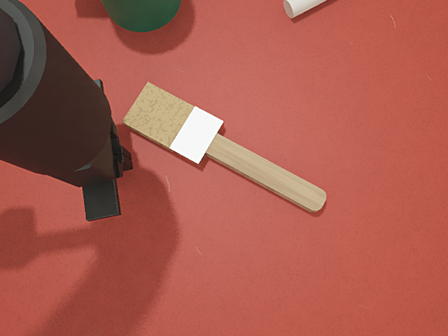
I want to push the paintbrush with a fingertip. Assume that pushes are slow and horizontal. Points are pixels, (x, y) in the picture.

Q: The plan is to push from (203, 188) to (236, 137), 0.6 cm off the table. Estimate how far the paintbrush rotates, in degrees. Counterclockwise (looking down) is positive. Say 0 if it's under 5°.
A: 17
